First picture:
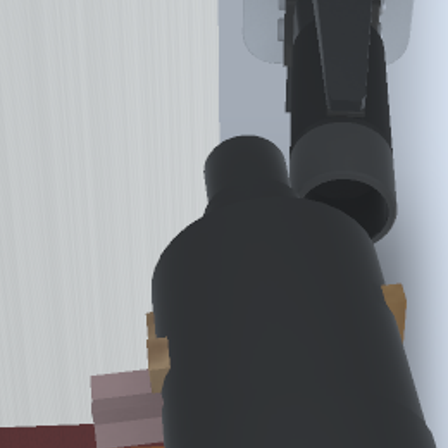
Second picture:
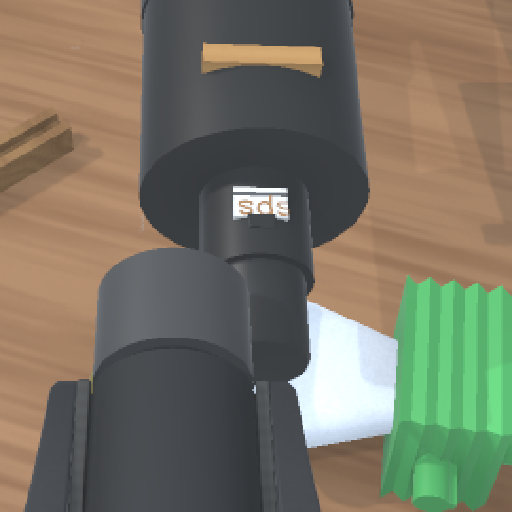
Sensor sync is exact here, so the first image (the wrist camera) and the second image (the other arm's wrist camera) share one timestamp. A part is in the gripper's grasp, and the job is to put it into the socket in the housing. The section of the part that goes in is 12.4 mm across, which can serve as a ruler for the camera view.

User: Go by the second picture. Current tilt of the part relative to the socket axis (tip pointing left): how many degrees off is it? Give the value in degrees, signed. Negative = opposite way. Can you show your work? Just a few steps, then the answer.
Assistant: Tip at (260, 364)
50 mm back along its center line: (248, 58)
If it were straight, that would be at (245, 96)
The difference has a component of 2.8 px right
At about 6.72 px/mm, that's 2.8 / 6.72 = 0.4 mm
Its rear end leans asin(0.4 / 50) = 0° that way
Answer: 0
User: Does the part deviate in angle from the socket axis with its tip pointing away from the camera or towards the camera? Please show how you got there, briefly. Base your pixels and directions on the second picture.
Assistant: Tip at (260, 364)
50 mm back along its center line: (248, 58)
If it were straight, that would be at (245, 96)
The difference has a component of 40.8 px towards the camera
At about 5.1 px/mm, that's 40.8 / 5.1 = 8.0 mm
Its rear end leans asin(8.0 / 50) = 9° that way, so its tip points away from the camera
Answer: away
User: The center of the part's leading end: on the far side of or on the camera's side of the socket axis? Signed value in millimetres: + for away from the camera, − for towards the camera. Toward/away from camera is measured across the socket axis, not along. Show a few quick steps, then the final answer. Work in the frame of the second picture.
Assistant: The second picture: tip at (260, 364), socket at (173, 295)
The first picture: tip at (244, 166), socket at (342, 214)
Let g be the gap along the axis, d the offset away from the second picture's camera, and s the offset to the right in the second picture
s ≈ 10.1 mm
In the second picture it looks -8.4 mm out along the axis: 0.77 g - 0.64 d + 0.03 s = -8.4
In the first picture it looks -14.6 mm across the axis (right is positive): -0.99 d + 0.13 s = -14.6
Solving: g = 2.1 mm, d = 16.1 mm
Answer: 16.1
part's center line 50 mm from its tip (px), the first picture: (293, 430)
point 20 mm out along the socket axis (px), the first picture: (345, 305)
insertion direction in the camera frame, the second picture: [-0.01, 0.70, -0.72]
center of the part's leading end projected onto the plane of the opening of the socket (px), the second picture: (261, 378)
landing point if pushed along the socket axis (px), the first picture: (244, 157)
